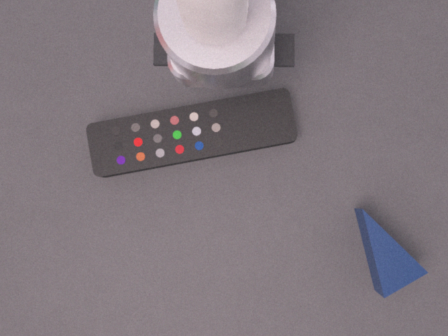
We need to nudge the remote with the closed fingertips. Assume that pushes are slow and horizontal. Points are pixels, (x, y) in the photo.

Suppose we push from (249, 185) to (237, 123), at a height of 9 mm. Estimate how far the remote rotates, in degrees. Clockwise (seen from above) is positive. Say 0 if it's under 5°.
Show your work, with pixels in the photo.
In the photo, it goes mostly up.
The center of mass is at (193, 133).
The push's line passes right of the center of mass.
Pushing up, right of the center of mass, turns it counterclockwise.
Answer: -18
